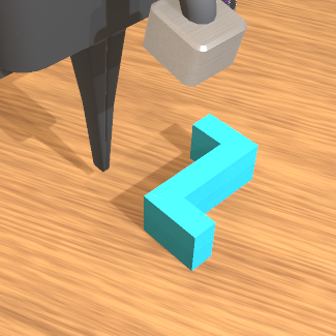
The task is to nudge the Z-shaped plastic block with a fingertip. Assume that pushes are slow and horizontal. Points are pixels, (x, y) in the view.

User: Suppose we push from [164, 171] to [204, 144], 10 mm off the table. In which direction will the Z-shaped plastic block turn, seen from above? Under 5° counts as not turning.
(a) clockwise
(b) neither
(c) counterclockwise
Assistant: a
